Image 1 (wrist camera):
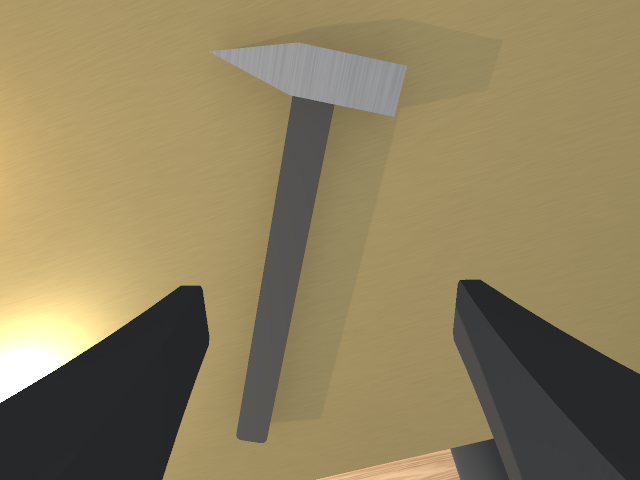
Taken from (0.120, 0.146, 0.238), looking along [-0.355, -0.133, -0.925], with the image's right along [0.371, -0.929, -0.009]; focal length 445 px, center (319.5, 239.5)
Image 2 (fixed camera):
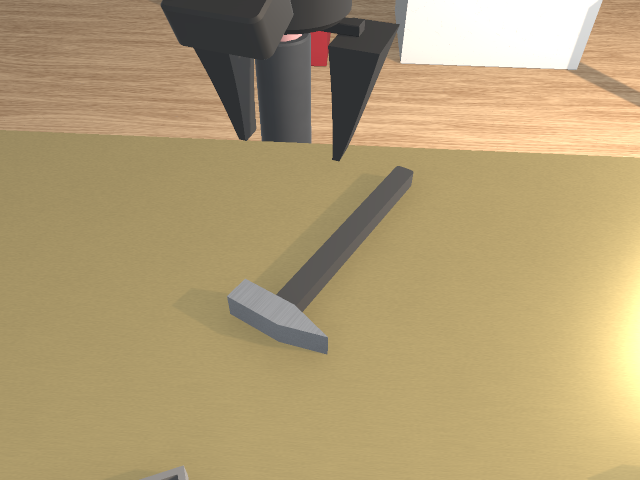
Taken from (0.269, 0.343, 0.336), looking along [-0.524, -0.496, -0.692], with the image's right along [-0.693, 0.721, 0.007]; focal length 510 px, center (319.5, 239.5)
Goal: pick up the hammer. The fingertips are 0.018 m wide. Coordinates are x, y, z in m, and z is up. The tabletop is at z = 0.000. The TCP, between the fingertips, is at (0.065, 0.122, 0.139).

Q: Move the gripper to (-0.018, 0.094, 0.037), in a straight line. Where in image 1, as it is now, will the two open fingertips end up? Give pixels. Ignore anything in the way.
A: (258, 351) and (376, 349)

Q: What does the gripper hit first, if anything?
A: Nothing
